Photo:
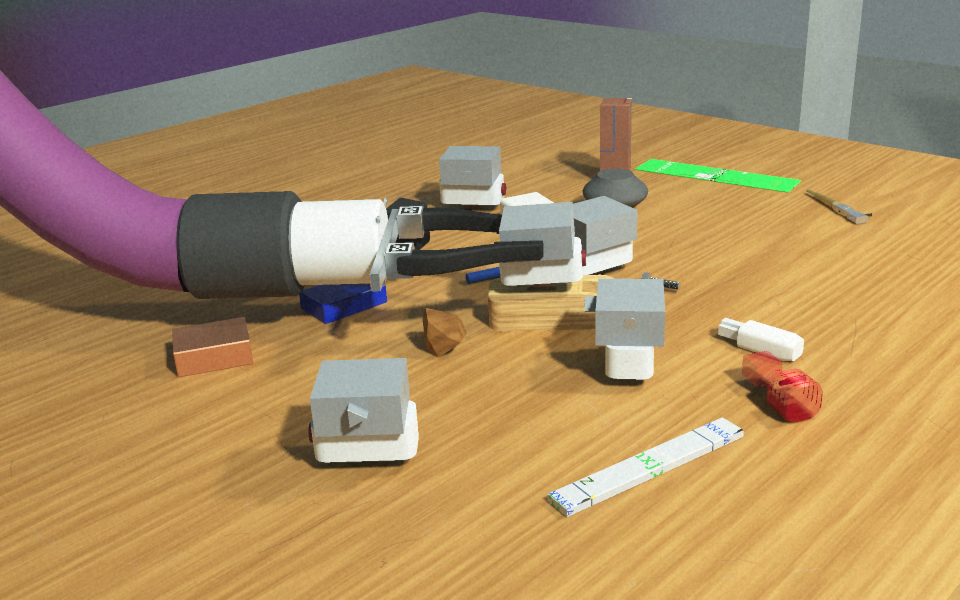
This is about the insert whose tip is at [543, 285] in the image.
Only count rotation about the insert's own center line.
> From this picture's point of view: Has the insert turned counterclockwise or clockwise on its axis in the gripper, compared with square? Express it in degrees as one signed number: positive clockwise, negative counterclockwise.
4

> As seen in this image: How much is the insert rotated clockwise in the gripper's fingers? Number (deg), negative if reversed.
4

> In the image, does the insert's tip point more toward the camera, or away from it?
Away

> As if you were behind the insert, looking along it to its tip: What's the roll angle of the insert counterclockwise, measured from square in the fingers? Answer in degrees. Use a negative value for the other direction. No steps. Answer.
-4
